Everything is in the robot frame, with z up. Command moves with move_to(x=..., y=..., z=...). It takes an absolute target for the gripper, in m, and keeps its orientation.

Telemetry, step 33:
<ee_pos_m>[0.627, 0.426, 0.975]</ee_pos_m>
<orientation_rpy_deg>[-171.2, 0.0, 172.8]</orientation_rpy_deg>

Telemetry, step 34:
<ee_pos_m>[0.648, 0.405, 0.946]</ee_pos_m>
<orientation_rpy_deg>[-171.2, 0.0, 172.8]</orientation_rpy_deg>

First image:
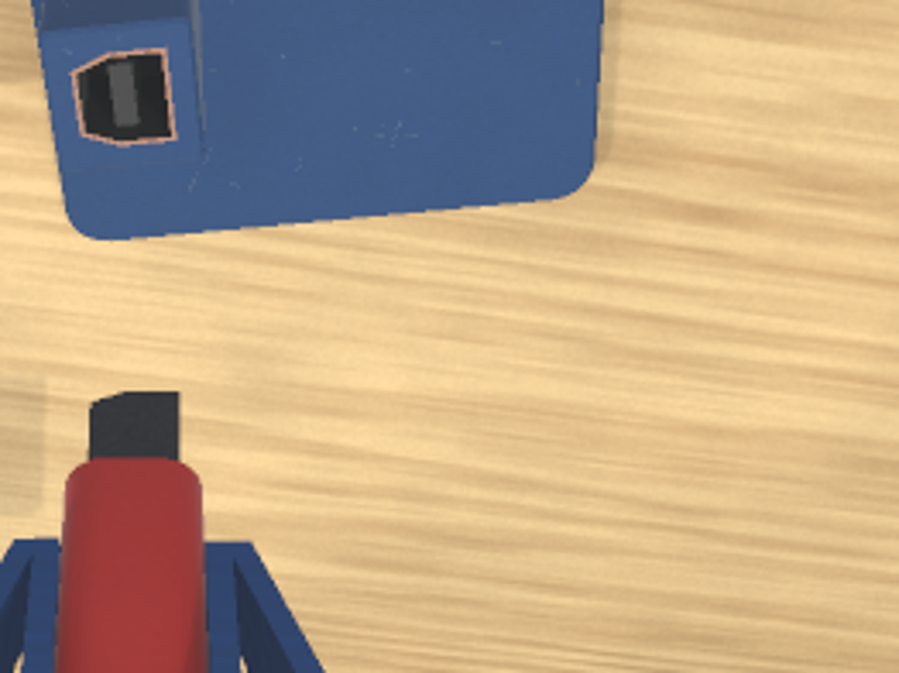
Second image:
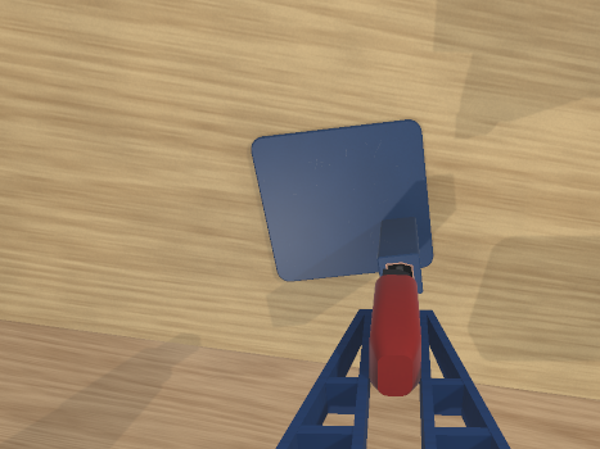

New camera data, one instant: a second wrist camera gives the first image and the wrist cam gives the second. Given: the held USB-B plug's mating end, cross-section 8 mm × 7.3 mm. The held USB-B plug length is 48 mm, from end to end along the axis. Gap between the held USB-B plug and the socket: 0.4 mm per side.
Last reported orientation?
[-171.2, 0.0, 172.8]
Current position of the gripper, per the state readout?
[0.648, 0.405, 0.946]
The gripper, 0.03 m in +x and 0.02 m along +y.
move_to(x=0.678, y=0.425, z=0.946)
